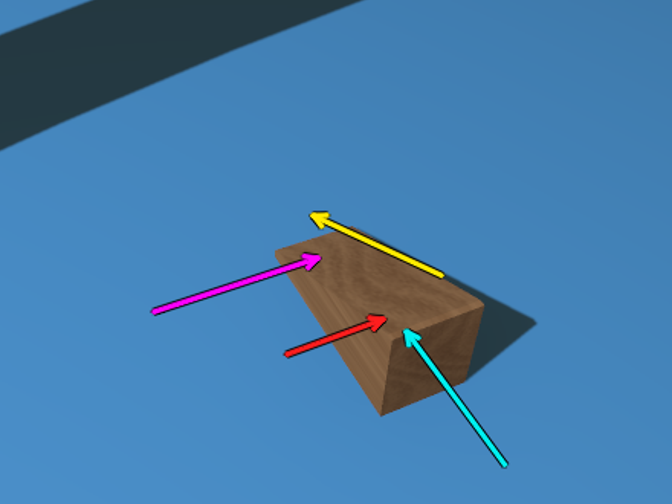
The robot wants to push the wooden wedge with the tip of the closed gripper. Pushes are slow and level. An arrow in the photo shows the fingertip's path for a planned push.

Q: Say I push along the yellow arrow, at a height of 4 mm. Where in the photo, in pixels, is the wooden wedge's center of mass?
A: [383, 312]

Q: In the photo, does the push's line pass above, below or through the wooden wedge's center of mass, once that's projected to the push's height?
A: Above it

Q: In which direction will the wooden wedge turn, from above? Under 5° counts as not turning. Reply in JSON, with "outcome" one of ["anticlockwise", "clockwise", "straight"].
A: {"outcome": "anticlockwise"}
